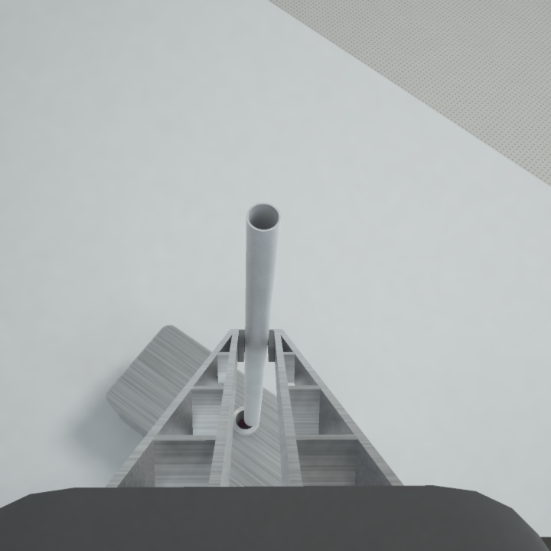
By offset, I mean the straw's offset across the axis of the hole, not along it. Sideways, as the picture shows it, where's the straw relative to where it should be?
Too far right
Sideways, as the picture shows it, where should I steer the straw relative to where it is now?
Further left
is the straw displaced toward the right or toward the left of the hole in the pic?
toward the right
